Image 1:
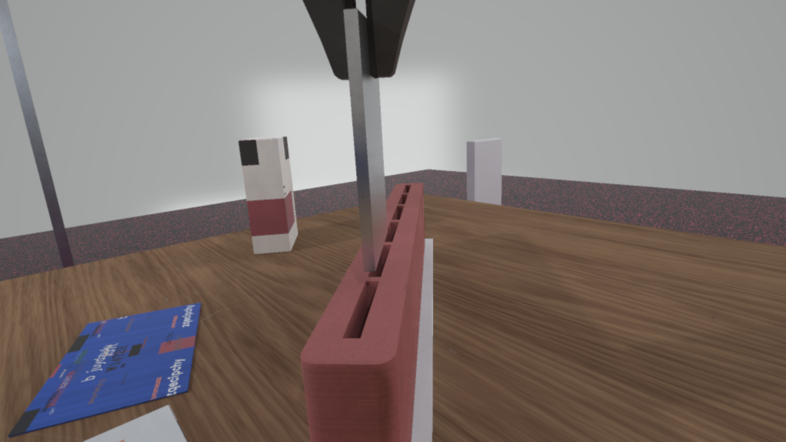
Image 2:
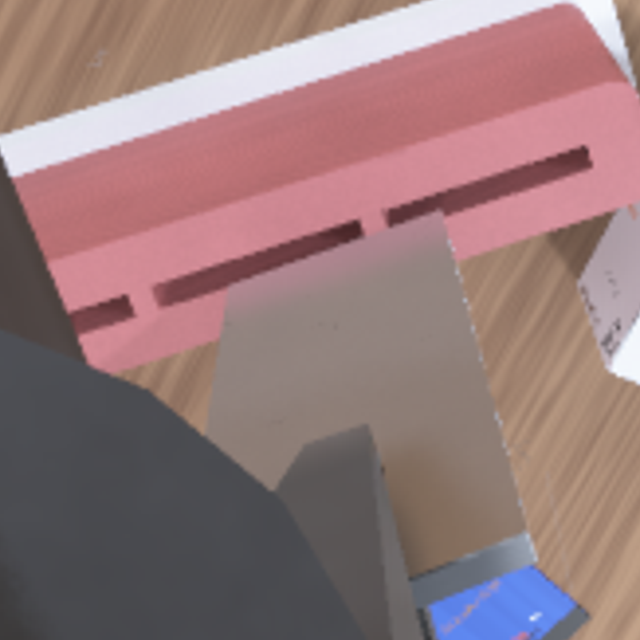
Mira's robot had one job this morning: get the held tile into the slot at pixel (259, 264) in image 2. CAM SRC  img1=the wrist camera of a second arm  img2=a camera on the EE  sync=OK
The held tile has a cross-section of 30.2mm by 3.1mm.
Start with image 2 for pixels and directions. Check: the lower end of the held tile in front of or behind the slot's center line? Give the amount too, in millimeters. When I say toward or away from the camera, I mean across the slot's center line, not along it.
in front, 6.4 mm

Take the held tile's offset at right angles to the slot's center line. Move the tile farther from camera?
Yes
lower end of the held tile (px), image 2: (339, 256)
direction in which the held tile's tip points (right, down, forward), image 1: [0.05, 0.95, 0.31]
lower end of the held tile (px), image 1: (377, 250)
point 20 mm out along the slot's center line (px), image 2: (241, 345)
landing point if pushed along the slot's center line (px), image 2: (341, 231)
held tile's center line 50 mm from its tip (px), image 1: (365, 69)
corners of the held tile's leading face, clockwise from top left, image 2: (228, 285), (440, 208), (447, 228), (235, 304)
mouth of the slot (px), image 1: (380, 259)

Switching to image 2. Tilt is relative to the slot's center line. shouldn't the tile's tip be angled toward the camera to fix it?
yes

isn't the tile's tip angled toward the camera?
no
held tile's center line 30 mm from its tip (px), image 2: (345, 385)
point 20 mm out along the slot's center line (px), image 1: (377, 199)
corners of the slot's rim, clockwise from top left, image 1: (380, 245), (391, 244), (380, 276), (367, 276)
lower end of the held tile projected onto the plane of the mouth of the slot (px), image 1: (378, 273)

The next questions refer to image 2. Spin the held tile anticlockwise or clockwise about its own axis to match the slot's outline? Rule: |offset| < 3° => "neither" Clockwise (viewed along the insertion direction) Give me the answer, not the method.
neither
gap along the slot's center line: 7.2 mm
